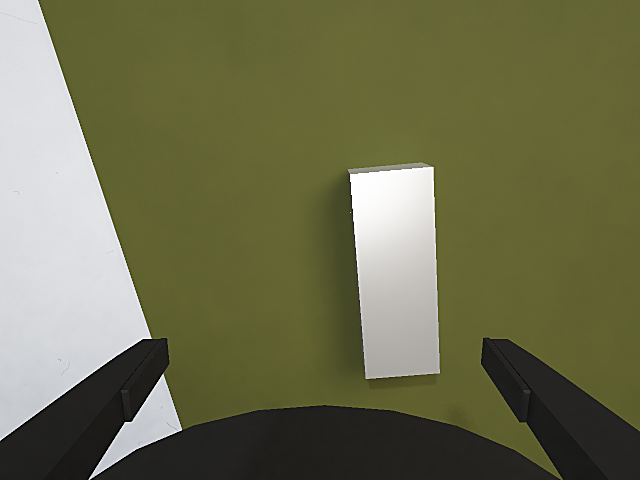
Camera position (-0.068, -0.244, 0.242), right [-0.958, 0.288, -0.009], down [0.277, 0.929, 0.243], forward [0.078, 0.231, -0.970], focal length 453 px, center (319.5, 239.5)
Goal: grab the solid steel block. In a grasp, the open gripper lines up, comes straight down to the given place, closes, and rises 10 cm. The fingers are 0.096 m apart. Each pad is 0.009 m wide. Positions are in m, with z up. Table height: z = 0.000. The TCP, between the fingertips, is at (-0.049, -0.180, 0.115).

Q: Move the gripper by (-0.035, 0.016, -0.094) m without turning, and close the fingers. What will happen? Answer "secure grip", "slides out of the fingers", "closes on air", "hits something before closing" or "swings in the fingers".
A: secure grip

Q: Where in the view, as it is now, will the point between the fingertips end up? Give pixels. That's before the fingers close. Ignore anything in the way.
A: (398, 271)

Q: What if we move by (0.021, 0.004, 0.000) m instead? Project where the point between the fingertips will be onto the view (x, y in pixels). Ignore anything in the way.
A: (262, 378)

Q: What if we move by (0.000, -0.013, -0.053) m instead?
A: (315, 262)

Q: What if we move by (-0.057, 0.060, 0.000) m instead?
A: (543, 465)

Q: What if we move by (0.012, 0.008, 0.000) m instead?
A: (293, 382)

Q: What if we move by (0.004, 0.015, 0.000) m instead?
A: (325, 396)

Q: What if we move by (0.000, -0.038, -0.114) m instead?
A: (304, 185)

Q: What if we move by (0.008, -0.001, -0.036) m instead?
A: (303, 307)

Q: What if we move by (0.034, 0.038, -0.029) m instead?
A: (268, 420)
